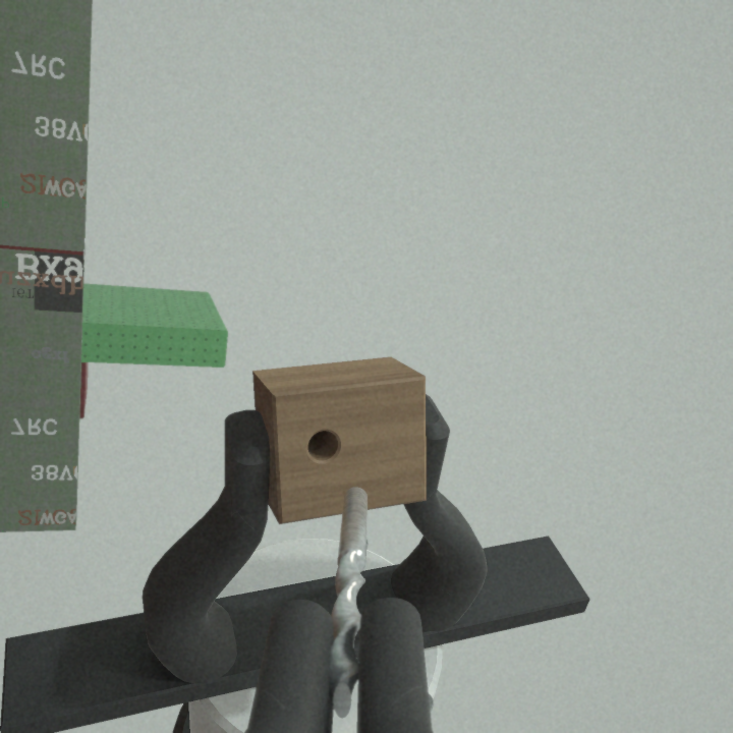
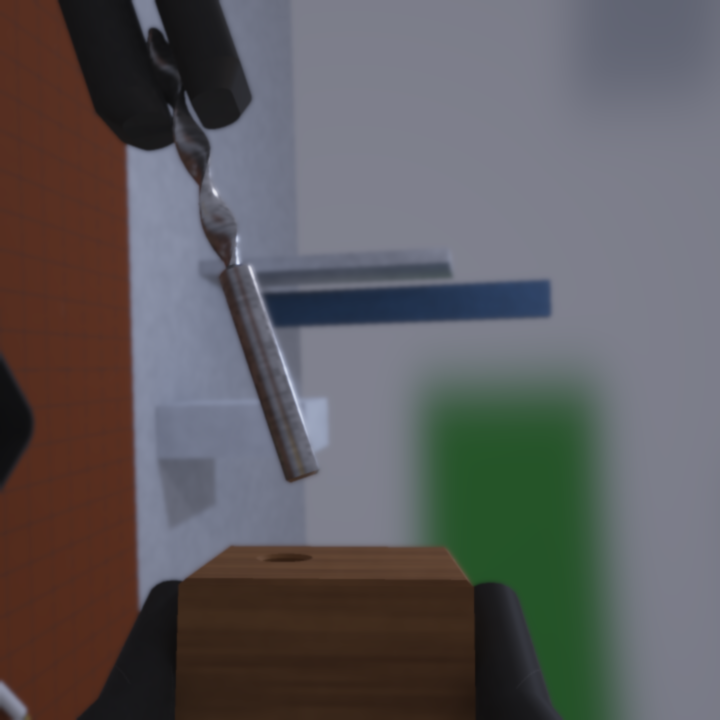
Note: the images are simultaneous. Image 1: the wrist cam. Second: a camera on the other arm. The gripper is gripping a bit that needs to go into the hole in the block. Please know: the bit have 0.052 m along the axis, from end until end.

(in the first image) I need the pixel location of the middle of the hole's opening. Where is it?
(323, 446)

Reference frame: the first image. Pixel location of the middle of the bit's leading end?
(355, 497)

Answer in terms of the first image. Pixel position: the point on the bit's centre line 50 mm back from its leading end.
(343, 689)

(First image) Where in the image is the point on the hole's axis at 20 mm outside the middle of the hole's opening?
(361, 489)

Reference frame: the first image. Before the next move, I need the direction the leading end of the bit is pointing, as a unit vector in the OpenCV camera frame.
[0.02, -0.20, 0.98]

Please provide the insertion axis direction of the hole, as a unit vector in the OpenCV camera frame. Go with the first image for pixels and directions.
[-0.32, -0.21, 0.92]

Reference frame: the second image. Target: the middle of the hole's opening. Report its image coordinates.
(284, 557)

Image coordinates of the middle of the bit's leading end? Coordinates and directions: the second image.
(304, 478)

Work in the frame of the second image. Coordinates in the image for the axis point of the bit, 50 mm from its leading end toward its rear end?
(160, 49)

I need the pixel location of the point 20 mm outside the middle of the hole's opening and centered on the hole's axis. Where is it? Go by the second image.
(286, 374)

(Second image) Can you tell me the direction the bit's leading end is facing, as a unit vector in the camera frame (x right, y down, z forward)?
[0.33, 0.93, -0.14]

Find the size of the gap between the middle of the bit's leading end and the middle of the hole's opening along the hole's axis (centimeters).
0.9 cm

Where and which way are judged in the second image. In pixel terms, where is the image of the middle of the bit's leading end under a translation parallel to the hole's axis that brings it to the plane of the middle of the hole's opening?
(303, 567)

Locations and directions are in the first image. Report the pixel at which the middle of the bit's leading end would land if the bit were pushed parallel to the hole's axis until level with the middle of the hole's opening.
(339, 478)

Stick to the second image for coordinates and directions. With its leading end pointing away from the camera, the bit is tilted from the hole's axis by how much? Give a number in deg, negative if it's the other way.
-4.2

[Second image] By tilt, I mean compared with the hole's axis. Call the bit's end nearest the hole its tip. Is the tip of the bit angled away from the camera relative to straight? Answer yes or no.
no

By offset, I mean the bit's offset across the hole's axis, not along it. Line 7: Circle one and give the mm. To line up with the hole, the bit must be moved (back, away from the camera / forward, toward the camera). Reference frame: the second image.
Back, away from the camera, 6 mm

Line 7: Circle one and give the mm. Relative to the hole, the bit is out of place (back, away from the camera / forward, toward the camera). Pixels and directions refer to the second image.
Forward, toward the camera, 6 mm

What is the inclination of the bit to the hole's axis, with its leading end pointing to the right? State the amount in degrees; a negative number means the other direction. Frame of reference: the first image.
19.5

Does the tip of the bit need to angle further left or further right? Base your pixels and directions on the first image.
Further left
